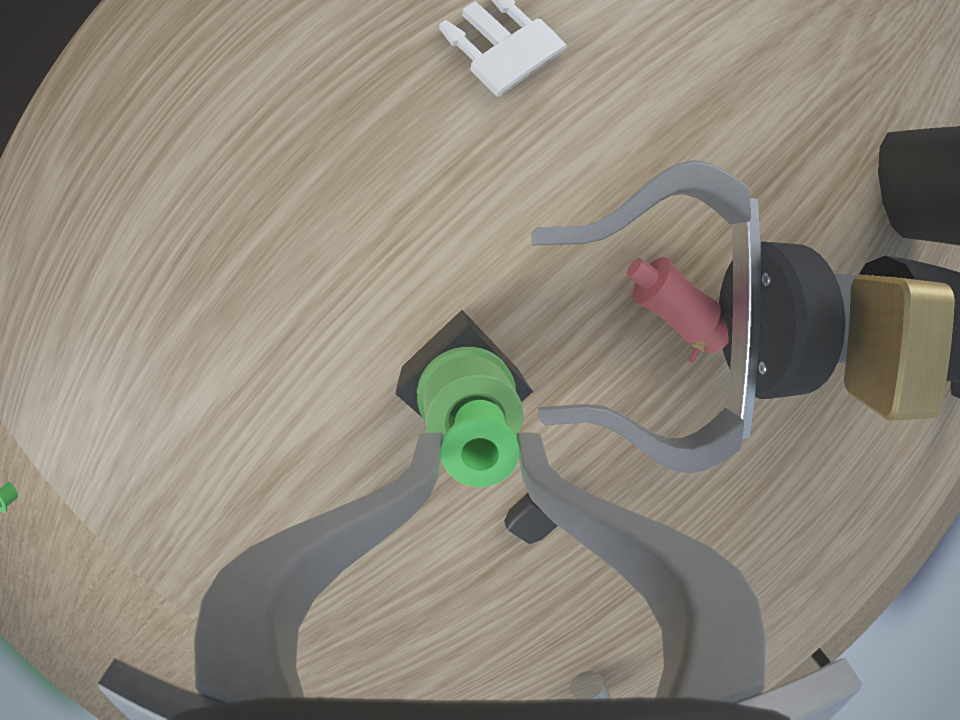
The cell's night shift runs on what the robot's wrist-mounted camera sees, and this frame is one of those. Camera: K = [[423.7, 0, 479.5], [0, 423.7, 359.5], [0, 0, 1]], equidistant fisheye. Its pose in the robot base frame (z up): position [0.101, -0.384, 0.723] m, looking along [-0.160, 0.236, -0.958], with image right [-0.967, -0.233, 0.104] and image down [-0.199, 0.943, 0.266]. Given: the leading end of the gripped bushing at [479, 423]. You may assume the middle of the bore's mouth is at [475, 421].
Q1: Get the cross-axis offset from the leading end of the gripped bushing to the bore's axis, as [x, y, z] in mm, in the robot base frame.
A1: [-0.2, 2.4, -0.2]
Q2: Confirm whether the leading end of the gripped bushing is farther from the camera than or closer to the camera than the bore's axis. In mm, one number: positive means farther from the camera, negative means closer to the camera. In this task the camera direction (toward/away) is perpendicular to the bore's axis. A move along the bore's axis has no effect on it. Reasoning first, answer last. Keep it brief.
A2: Leading end at [479, 423], bore at [475, 421]
Gap along the axis ≈ 5.6 mm
Pushed straight in, it lands at [476, 414]
Its miss has a component of 6.4 px closer to the camera
Scale that way ≈ 2.87 px/mm
Offset = 6.4 / 2.87 = 2.2 mm
=> -2.2
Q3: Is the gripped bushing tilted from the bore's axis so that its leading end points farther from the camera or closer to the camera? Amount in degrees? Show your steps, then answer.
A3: Leading end at [479, 423]
10 mm back along its center line: [479, 438]
If it were straight, that would be at [486, 440]
The difference has a component of 2.9 px closer to the camera
At about 3.13 px/mm, that's 2.9 / 3.13 = 0.9 mm
Its back end leans asin(0.9 / 10) = 5° that way, so its leading end points farther from the camera
=> 5° farther
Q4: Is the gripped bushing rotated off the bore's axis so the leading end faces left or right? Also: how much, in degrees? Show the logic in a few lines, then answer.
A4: Leading end at [479, 423]
10 mm back along its center line: [479, 438]
If it were straight, that would be at [486, 440]
The difference has a component of 5.4 px left
At about 3.7 px/mm, that's 5.4 / 3.7 = 1.5 mm
Its back end leans asin(1.5 / 10) = 9° that way, so its leading end points right
=> 9° right
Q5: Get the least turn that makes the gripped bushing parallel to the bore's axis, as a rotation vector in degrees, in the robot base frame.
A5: [0, -10, 1]
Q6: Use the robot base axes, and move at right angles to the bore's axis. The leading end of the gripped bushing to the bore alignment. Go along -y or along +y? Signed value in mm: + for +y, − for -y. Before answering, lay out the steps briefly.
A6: Move right ≈ -1.0 mm, along [-0.86, -0.52, -0.04]
Move farther from the camera ≈ 2.2 mm, along [-0.51, 0.85, -0.09]
y: -1.0 × -0.52 + 2.2 × 0.85 = 2.4 mm
=> 2.4
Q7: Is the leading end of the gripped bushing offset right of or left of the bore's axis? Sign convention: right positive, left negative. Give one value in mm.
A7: 1.0
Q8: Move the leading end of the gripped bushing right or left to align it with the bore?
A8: left
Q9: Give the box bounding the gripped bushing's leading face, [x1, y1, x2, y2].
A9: [455, 400, 504, 444]
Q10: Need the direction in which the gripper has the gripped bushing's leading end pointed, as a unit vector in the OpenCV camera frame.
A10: [0.00, -0.29, 0.96]
